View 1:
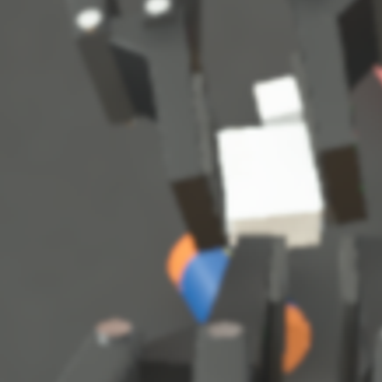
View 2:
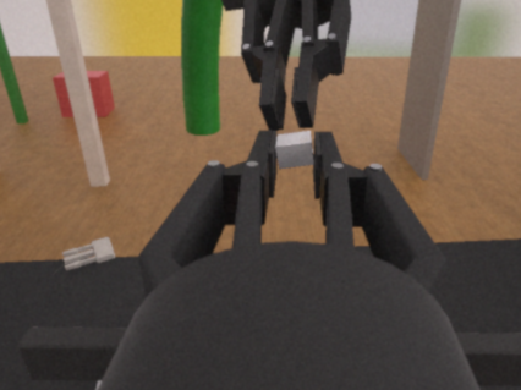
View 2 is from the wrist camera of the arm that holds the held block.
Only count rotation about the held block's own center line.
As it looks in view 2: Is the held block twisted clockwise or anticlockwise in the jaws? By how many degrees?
anticlockwise, 9.1°

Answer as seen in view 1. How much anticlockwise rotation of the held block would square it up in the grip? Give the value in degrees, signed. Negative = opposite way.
9.1

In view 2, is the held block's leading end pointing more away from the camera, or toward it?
away

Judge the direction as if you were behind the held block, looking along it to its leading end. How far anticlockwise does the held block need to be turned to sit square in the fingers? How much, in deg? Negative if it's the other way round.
-9.1
